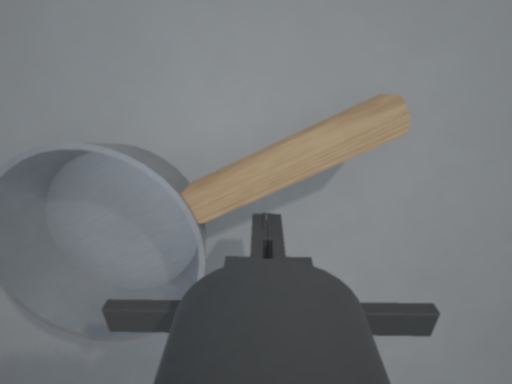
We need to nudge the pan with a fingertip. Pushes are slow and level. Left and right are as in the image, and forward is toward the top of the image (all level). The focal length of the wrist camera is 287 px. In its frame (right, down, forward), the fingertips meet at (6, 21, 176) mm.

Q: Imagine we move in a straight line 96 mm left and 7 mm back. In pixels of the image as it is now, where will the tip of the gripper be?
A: (113, 234)

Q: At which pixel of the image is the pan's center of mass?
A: (128, 227)

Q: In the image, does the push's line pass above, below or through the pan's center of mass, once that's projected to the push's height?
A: Through it

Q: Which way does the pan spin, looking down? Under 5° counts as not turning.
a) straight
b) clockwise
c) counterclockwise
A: a

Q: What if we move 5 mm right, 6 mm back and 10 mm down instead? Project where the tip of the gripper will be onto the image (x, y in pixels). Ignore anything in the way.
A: (274, 228)

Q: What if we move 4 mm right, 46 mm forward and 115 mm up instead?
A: (303, 280)

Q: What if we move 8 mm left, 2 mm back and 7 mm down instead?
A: (253, 223)

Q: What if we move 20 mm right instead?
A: (298, 226)
